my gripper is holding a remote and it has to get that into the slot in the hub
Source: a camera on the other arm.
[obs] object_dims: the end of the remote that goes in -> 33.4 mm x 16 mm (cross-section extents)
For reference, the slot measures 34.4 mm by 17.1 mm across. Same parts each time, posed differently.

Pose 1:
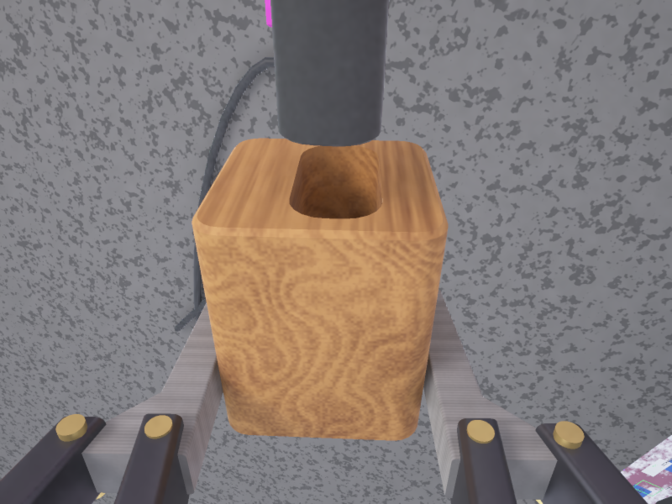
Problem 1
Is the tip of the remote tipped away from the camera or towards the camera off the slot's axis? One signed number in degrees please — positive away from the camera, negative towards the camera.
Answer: 0.0

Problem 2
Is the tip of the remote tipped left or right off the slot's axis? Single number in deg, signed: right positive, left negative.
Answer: 0.0

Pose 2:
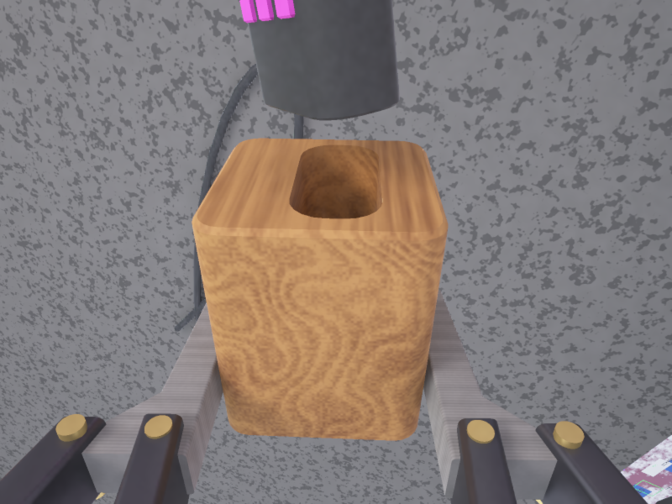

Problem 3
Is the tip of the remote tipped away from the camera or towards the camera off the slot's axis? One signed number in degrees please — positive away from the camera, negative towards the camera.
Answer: -5.9

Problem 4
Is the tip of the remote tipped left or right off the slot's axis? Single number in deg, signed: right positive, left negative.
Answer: 8.3

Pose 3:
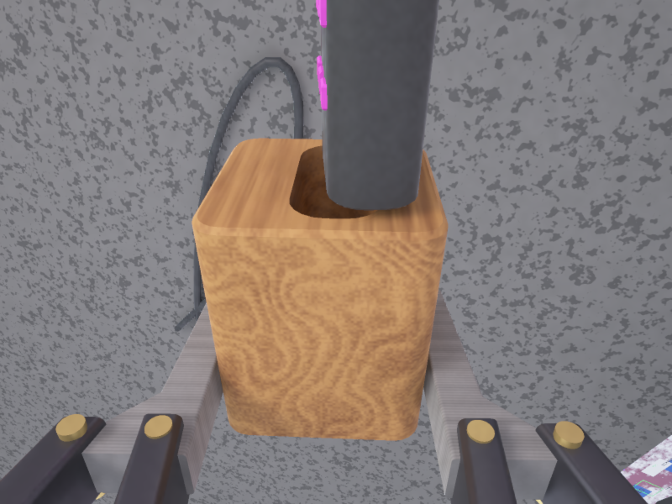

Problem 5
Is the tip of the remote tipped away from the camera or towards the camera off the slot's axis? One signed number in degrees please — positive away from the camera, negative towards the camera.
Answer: 0.0

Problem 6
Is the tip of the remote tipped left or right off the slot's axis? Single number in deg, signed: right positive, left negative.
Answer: 0.0

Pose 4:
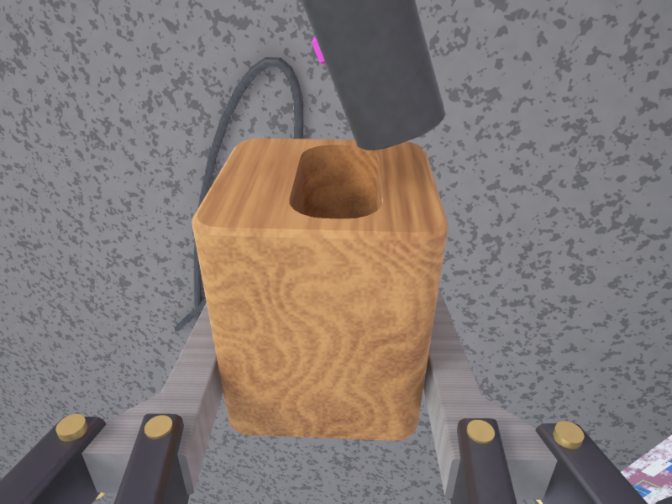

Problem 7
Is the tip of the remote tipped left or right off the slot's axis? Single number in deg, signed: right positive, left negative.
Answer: 21.8

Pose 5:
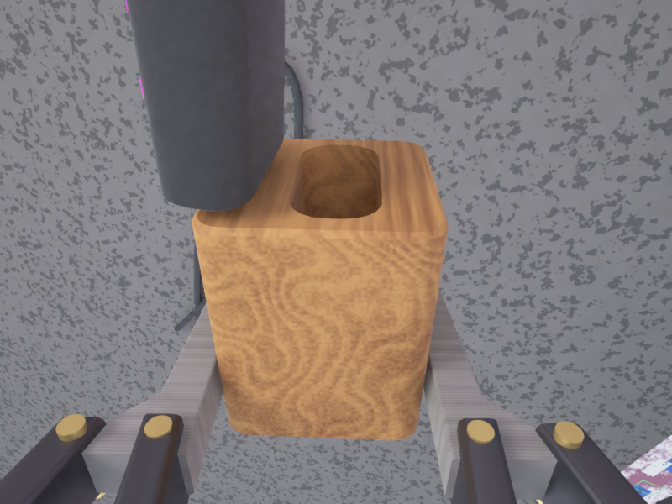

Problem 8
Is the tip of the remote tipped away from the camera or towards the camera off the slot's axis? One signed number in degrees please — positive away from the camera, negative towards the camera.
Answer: 6.8

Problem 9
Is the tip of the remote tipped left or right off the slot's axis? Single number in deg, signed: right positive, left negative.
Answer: -3.4

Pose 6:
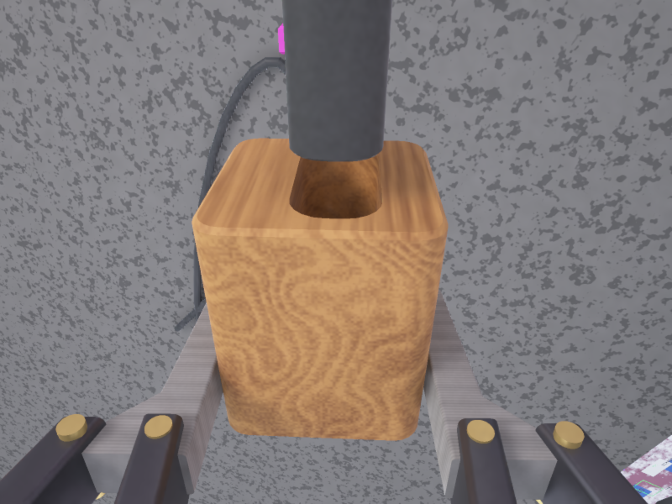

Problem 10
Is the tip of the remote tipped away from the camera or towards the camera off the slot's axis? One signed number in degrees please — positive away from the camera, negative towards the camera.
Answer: 0.0

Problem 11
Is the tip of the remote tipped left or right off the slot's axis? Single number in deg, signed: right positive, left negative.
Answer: 0.0

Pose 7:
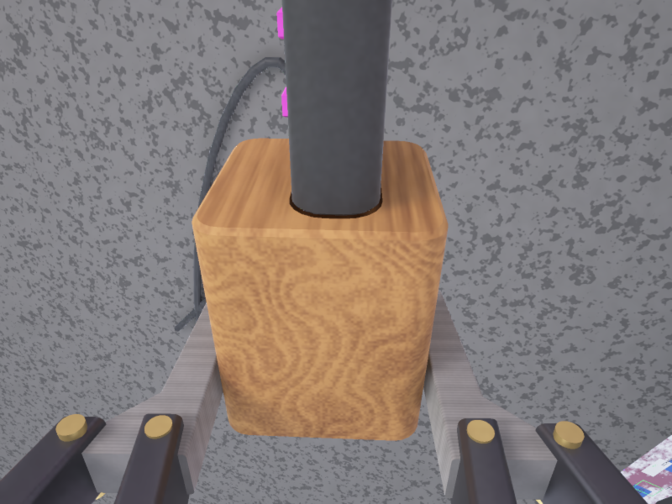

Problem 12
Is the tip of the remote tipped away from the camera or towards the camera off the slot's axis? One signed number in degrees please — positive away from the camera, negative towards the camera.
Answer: 0.0

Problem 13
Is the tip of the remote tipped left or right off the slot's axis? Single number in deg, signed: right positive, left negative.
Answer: 0.0

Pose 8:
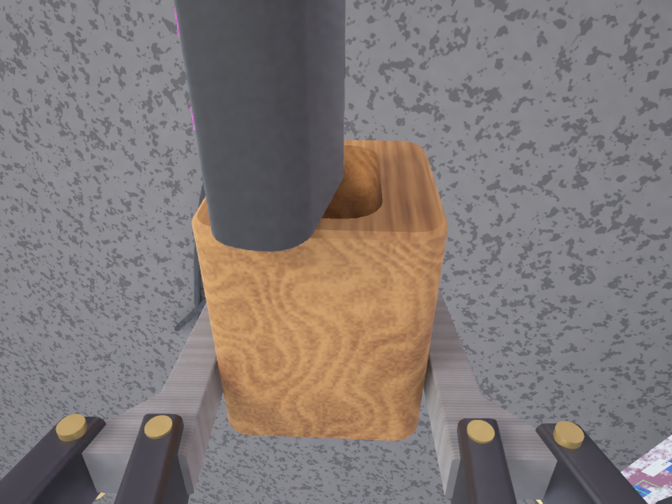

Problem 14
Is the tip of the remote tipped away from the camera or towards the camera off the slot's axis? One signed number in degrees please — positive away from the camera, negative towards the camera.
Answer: -0.1

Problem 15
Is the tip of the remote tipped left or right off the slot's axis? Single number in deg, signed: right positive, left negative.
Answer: 0.1
